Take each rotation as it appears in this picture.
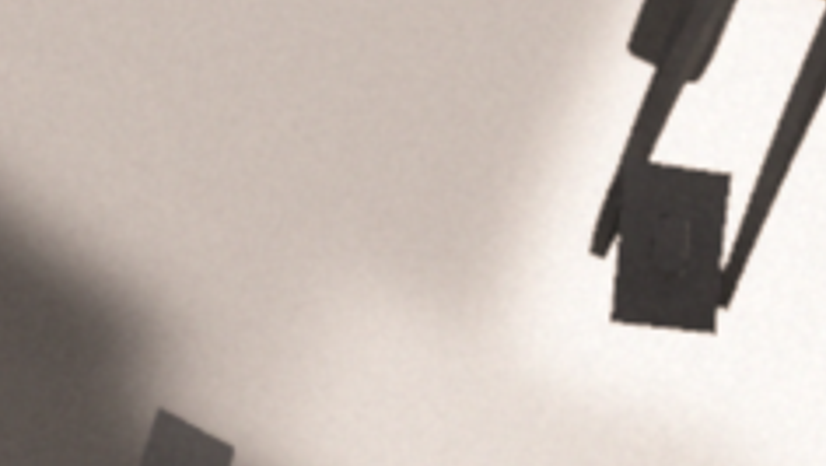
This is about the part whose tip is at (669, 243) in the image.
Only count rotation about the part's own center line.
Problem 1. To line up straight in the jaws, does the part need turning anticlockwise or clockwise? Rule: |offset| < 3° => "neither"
Clockwise
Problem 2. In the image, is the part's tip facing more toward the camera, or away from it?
Toward
